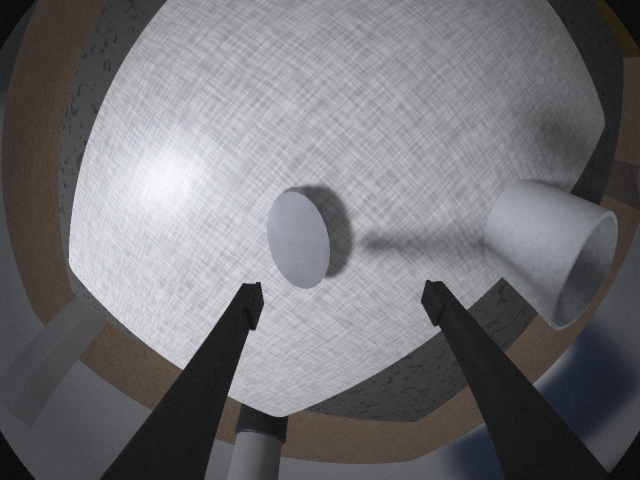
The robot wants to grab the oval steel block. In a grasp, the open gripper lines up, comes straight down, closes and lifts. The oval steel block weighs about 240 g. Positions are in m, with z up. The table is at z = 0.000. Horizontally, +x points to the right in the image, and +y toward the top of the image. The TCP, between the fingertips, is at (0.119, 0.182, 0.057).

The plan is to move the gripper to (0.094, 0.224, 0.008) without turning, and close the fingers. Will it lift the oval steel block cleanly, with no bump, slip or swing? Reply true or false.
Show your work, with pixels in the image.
Open fingertips: (236, 187) and (364, 184)
Their height above the table: 0.008 m
Way in: clear.
The fingers overlap it by 0.007 m from their tips.
They only catch its edge, so the first finger pushes it aside.
Answer: false

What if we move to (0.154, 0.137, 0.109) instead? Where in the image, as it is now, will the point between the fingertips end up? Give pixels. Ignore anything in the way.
(418, 429)

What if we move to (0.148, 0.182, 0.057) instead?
(404, 292)

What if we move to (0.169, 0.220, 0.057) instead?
(459, 218)

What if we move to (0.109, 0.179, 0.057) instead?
(322, 300)
